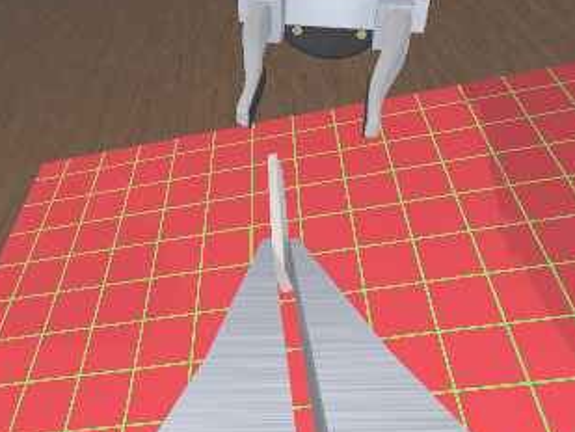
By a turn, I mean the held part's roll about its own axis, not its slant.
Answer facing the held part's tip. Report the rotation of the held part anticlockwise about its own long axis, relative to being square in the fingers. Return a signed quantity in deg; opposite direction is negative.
-20
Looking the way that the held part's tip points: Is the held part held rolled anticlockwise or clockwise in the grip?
anticlockwise
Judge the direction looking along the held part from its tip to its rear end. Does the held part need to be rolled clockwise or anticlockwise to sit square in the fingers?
anticlockwise
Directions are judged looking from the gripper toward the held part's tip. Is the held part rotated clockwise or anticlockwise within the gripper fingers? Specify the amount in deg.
anticlockwise, 20°
